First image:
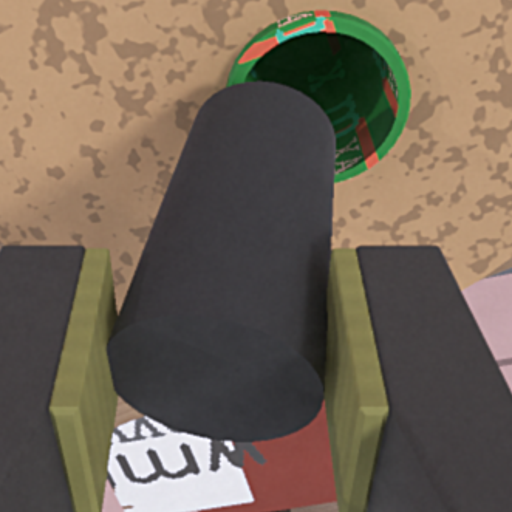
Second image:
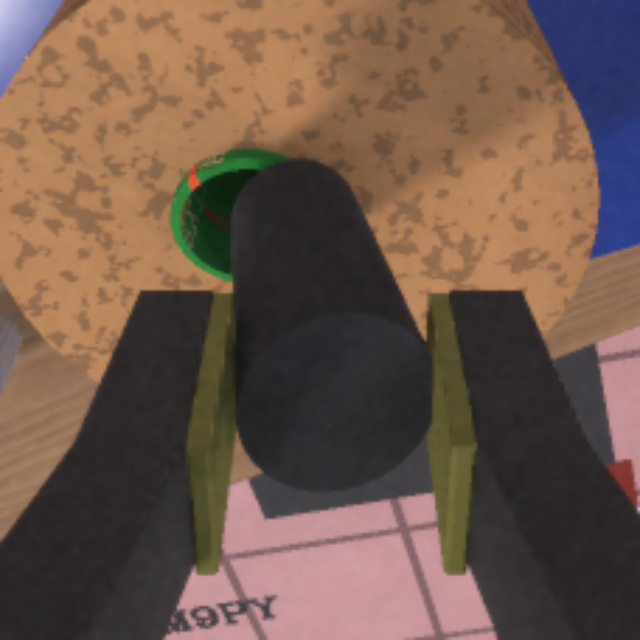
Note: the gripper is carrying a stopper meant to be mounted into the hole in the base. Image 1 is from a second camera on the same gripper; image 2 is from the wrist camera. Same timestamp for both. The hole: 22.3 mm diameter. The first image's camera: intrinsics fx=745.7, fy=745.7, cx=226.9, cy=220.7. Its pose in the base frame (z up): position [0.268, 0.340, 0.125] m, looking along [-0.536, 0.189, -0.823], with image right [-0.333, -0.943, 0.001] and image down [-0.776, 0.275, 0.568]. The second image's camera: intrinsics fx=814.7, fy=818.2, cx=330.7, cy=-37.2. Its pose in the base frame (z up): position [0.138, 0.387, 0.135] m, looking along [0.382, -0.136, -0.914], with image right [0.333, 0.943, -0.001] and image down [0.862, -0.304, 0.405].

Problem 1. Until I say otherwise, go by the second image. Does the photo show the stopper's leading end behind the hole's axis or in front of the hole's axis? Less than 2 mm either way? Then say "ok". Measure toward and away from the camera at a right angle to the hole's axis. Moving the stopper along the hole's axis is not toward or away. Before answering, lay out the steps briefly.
The second image: leading end at (295, 218), hole at (249, 225)
The first image: leading end at (263, 141), hole at (317, 108)
Let g be the gap along the axis, d the offset away from the second image's camera, and s the offset to the right in the second image
s ≈ 7.1 mm
In the second image it looks -1.8 mm out along the axis: 0.67 g + 0.74 d - 0.03 s = -1.8
In the first image it looks 2.6 mm out along the axis: 0.45 g - 0.83 d - 0.33 s = 2.6
Solving: g = 2.6 mm, d = -4.5 mm
Answer: in front

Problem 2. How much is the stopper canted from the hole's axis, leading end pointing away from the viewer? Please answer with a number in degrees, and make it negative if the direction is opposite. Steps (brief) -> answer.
Leading end at (295, 218)
30 mm back along its center line: (325, 347)
If it were straight, that would be at (285, 387)
The difference has a component of 35.8 px toward the viewer
At about 5.87 px/mm, that's 35.8 / 5.87 = 6.1 mm
Its tail end leans asin(6.1 / 30) = 12° that way, so its leading end points away from the viewer
Answer: 12

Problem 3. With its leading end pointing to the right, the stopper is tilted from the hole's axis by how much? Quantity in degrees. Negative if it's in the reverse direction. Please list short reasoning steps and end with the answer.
Leading end at (295, 218)
30 mm back along its center line: (325, 347)
If it were straight, that would be at (285, 387)
The difference has a component of 36.1 px to the right
At about 8.16 px/mm, that's 36.1 / 8.16 = 4.4 mm
Its tail end leans asin(4.4 / 30) = 8° that way, so its leading end points to the left
Answer: -8
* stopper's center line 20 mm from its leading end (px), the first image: (240, 247)
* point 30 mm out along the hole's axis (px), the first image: (346, 235)
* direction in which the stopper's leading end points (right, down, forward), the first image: [0.17, -0.70, 0.69]
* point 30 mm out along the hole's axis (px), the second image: (227, 389)
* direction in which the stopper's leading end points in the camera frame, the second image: [-0.17, -0.22, 0.96]
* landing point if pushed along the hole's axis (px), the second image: (295, 206)
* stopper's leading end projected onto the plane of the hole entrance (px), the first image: (262, 132)

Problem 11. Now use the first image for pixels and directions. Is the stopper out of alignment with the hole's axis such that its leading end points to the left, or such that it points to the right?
right

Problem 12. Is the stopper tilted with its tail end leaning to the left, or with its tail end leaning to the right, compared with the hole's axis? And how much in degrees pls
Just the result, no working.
11° left

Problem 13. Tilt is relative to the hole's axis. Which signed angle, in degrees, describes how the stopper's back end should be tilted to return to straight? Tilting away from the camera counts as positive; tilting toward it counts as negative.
-9°

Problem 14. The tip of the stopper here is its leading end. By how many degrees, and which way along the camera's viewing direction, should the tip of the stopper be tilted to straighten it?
9° away from the camera
